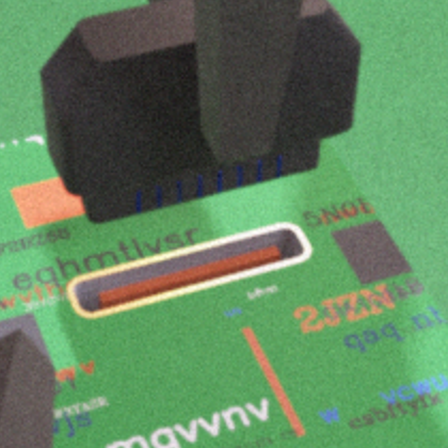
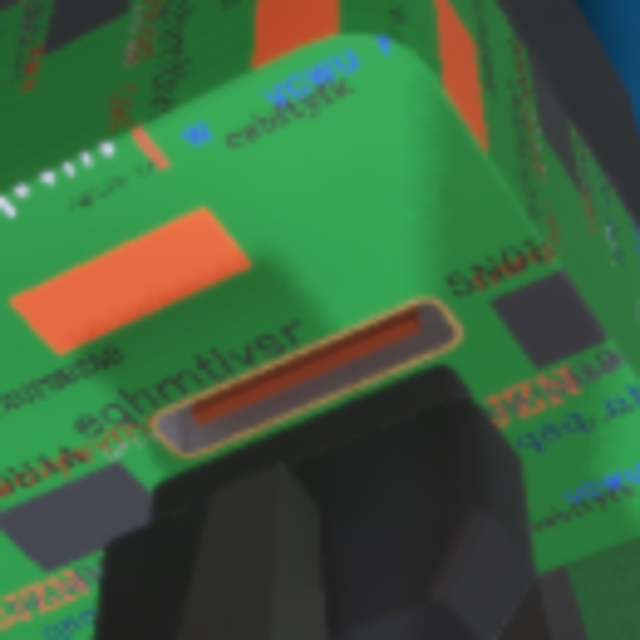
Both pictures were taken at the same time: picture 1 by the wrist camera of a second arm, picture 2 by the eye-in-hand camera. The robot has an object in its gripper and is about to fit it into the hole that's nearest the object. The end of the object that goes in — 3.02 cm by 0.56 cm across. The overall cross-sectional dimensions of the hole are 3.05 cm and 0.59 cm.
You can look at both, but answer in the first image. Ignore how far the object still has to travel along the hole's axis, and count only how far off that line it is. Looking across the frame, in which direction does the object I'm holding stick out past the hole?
To the right.
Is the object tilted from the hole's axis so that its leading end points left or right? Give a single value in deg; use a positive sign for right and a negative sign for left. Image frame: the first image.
0
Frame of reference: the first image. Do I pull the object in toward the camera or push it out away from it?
Pull it in toward the camera, 4 mm.
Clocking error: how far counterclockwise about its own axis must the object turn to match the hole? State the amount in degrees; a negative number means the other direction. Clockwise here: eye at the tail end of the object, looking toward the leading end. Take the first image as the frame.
0
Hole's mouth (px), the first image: (190, 269)
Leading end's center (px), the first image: (201, 183)
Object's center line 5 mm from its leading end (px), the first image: (201, 152)
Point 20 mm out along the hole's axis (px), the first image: (191, 151)
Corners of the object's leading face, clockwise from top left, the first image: (77, 197), (305, 141), (322, 169), (91, 228)
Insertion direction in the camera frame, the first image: [-0.01, 0.68, 0.73]
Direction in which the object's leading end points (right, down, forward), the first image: [-0.01, 0.68, 0.73]
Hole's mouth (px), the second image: (303, 380)
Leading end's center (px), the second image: (308, 442)
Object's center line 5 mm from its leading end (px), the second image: (308, 485)
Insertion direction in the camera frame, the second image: [-0.01, -0.62, 0.79]
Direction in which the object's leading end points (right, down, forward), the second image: [-0.01, -0.62, 0.79]
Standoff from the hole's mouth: 12 mm
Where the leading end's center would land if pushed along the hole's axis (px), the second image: (309, 350)
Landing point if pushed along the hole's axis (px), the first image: (200, 248)
